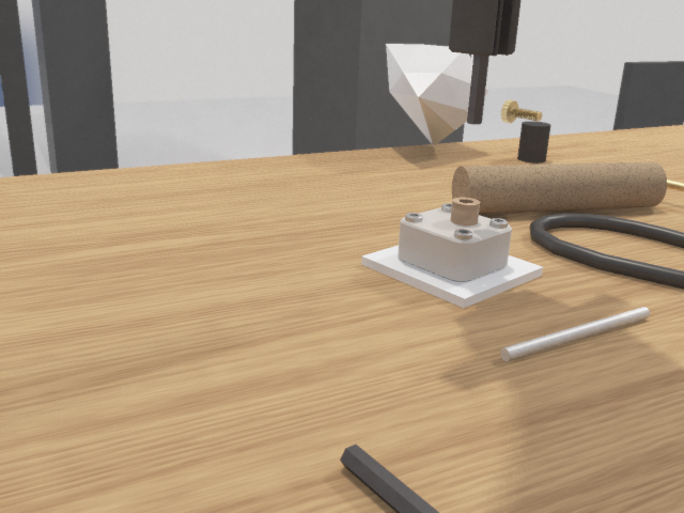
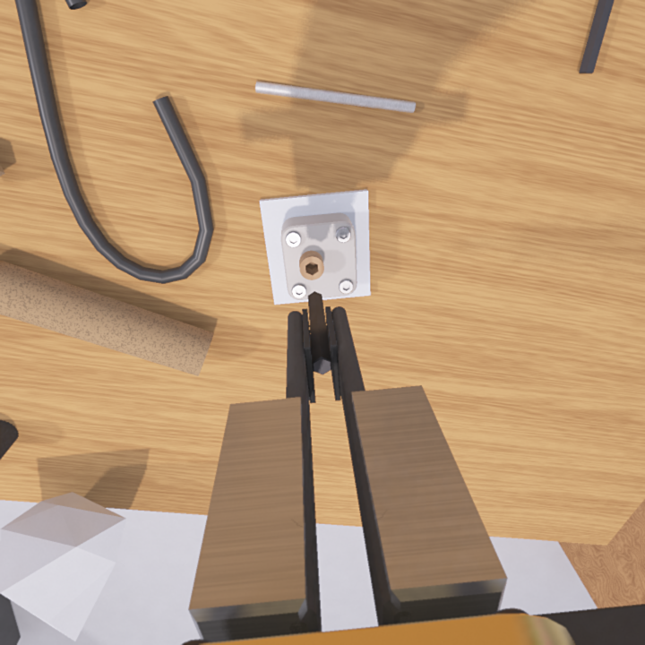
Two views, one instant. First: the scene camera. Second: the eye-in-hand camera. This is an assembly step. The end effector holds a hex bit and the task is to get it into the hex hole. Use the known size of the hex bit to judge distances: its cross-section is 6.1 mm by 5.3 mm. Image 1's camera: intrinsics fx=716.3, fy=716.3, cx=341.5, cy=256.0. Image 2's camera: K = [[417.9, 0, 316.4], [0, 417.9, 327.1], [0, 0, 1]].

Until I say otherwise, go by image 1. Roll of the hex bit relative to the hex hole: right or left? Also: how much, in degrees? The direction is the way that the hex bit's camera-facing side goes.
0°
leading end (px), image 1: (474, 123)
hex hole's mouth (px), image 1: (466, 201)
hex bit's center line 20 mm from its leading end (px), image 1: (480, 68)
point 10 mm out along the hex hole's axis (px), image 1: (468, 176)
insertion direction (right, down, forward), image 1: [-0.04, 0.93, 0.36]
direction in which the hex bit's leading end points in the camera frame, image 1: [-0.04, 0.93, 0.36]
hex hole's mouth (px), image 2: (311, 268)
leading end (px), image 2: (315, 298)
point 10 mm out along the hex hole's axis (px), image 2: (312, 277)
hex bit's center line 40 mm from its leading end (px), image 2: (321, 357)
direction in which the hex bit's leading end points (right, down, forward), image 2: [-0.05, -0.48, 0.87]
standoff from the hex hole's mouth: 30.4 mm
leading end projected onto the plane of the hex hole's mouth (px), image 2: (311, 268)
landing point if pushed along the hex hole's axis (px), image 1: (466, 201)
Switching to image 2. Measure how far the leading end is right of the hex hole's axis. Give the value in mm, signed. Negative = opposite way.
0.0
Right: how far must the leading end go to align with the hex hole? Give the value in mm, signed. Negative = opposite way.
0.0
